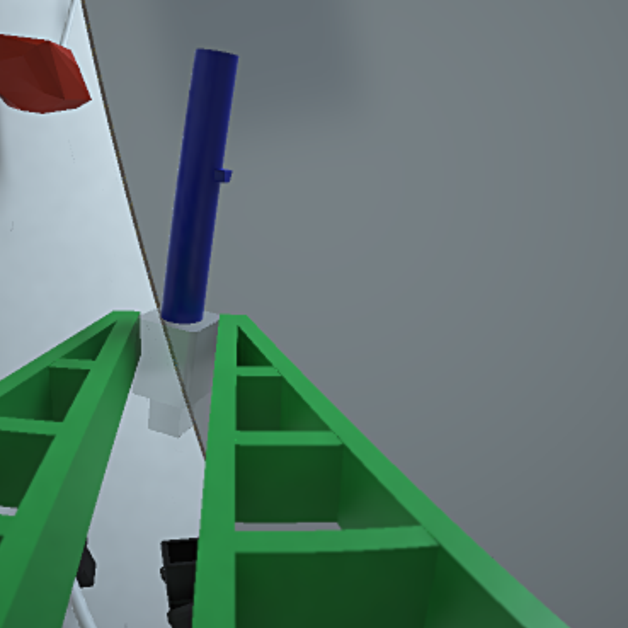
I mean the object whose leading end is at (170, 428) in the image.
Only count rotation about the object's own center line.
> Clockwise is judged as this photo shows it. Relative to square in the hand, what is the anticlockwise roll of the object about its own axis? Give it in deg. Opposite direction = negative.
-20.7

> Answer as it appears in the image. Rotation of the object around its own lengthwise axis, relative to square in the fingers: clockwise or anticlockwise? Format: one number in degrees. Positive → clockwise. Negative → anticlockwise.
20.7

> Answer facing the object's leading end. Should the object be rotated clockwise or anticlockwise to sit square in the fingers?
clockwise
